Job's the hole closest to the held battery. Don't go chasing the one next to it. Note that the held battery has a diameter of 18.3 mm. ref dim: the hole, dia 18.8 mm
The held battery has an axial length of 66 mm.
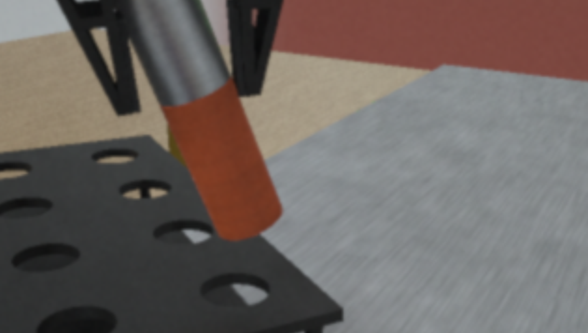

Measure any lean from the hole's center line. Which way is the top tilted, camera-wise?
Toward the camera.
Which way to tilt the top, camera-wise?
Away from the camera.
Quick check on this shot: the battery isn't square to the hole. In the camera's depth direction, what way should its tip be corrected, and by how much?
Toward the camera, 4.5°
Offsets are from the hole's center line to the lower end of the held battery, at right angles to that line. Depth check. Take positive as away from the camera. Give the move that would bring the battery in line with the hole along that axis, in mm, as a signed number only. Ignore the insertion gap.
-4.7
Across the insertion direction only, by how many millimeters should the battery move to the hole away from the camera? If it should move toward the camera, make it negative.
-4.7 mm
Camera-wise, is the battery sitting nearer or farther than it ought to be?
farther
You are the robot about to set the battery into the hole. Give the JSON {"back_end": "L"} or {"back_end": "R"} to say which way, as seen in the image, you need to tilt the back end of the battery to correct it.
{"back_end": "R"}
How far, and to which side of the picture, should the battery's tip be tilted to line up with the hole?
19.8° to the left
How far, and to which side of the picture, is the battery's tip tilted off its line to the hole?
19.8° to the right
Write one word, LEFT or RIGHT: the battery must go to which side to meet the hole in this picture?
LEFT
